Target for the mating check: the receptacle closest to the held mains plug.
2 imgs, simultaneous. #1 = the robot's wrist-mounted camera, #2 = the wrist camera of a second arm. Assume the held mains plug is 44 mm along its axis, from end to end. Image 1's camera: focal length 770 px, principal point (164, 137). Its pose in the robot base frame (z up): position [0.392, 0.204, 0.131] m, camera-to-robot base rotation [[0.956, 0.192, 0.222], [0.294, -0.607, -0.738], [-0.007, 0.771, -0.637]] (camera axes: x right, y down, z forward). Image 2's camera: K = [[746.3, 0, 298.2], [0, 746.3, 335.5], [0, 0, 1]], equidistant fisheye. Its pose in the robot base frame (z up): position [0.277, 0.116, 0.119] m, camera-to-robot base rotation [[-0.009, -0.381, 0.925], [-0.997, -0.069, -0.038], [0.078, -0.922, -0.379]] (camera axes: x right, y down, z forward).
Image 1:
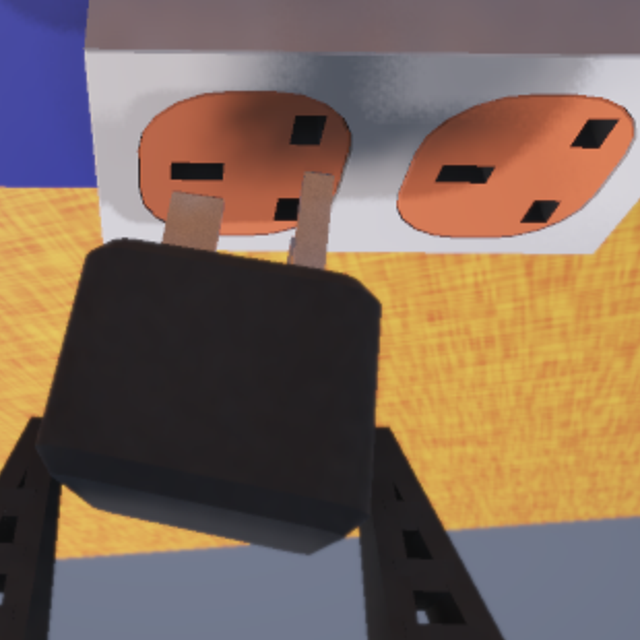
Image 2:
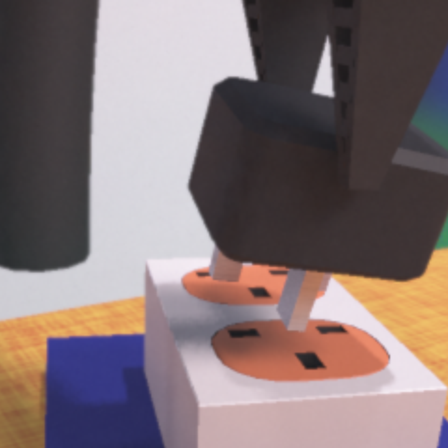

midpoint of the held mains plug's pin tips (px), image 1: (246, 205)
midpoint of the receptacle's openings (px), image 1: (241, 172)
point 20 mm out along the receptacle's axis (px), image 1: (249, 277)
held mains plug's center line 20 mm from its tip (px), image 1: (226, 332)
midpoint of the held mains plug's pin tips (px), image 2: (279, 303)
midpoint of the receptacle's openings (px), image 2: (300, 347)
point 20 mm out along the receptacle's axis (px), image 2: (307, 263)
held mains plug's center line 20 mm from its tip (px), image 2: (305, 222)
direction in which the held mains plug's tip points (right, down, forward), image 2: [-0.28, 0.83, 0.48]
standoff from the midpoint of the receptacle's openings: 10.8 mm
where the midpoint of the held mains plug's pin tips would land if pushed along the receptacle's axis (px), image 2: (276, 348)
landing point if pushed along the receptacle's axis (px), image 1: (242, 150)

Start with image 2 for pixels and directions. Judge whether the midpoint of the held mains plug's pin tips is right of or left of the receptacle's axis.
left

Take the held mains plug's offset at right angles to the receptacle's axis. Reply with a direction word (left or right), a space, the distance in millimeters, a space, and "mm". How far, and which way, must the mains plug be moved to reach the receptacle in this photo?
right 5.4 mm

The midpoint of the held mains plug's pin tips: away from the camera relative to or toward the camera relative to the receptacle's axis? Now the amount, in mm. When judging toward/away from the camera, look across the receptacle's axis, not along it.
2.1 mm toward

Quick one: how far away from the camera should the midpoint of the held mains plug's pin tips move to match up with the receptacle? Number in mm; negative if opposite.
2.1

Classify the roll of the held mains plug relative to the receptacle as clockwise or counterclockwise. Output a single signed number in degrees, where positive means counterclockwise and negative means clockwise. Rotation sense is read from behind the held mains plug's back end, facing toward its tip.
3

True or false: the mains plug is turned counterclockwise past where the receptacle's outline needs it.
True

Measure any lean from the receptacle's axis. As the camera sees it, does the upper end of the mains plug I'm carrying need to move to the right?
No

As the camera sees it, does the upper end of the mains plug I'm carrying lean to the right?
Yes

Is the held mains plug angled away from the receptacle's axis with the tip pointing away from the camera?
yes

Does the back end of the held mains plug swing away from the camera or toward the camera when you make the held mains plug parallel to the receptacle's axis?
away
